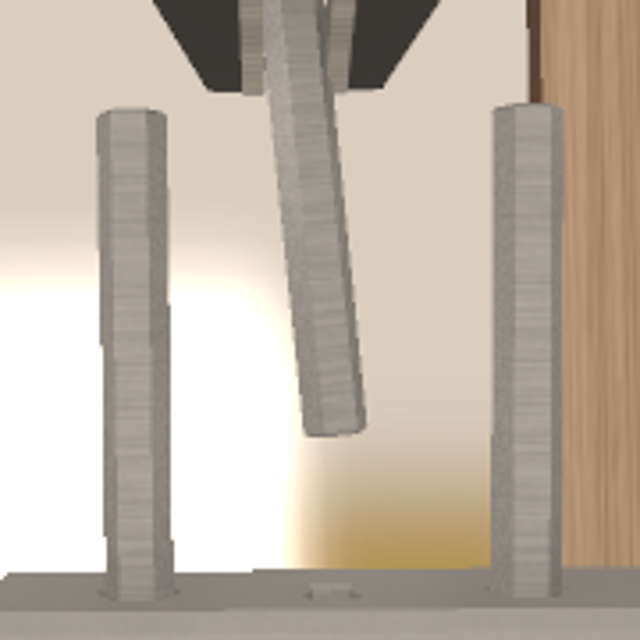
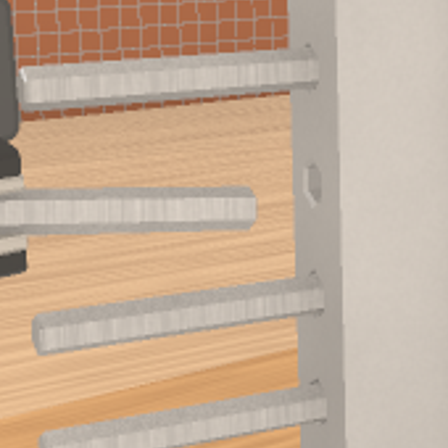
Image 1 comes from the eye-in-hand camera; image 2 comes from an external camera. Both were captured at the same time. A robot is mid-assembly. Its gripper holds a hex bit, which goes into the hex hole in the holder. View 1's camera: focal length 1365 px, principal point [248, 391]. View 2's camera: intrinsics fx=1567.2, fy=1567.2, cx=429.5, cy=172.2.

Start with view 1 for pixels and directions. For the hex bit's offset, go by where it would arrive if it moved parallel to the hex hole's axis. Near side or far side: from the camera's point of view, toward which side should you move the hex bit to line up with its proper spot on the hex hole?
Near side
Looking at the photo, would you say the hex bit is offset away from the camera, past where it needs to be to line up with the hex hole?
Yes
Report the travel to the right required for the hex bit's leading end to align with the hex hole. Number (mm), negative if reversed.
-0.4
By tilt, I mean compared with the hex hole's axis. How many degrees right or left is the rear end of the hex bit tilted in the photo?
5° left.
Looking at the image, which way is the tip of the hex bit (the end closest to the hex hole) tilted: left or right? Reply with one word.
right
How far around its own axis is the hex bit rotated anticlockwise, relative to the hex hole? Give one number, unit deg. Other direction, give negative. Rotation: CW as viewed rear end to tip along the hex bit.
10
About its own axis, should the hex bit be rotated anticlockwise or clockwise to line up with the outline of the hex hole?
Clockwise
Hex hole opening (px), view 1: [332, 591]
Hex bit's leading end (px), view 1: [335, 434]
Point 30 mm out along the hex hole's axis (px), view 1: [329, 219]
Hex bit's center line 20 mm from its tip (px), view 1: [312, 202]
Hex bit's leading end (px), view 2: [251, 208]
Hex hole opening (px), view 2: [312, 182]
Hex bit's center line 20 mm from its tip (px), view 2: [98, 210]
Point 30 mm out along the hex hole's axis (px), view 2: [96, 206]
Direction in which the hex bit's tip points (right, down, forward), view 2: [0.88, -0.01, 0.48]
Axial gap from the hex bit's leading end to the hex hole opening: 12.0 mm
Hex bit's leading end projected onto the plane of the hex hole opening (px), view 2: [336, 198]
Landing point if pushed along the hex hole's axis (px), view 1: [336, 572]
